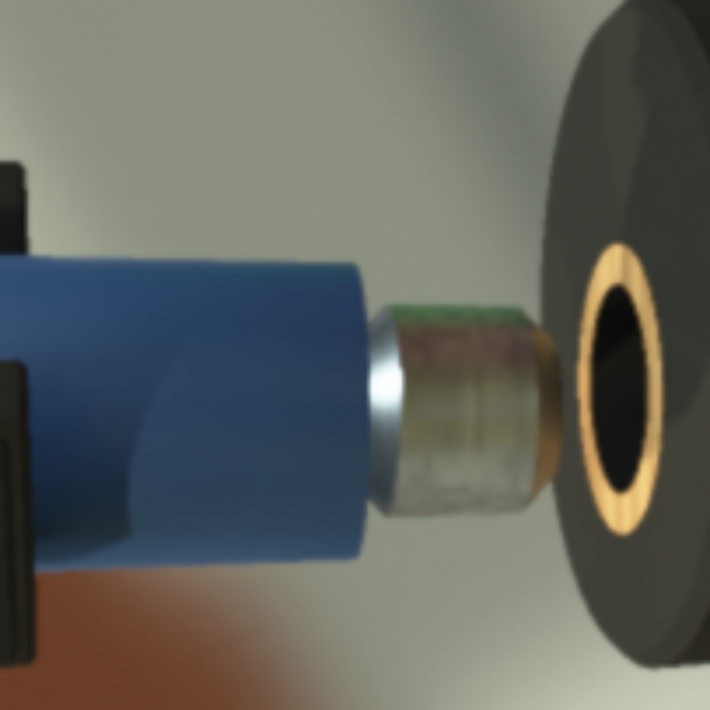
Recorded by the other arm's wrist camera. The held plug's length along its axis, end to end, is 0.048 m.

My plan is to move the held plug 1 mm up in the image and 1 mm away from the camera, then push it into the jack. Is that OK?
Yes. It's already straight, so go ahead.
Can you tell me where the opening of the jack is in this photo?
(618,388)
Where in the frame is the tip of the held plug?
(547,409)
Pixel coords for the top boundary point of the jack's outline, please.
(616,283)
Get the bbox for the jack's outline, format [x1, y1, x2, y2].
[589, 283, 649, 494]
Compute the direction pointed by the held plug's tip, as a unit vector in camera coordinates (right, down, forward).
[0.93, 0.00, 0.36]
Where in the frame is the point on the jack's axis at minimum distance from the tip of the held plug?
(543,390)
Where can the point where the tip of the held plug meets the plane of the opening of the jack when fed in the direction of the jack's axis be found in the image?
(622,408)
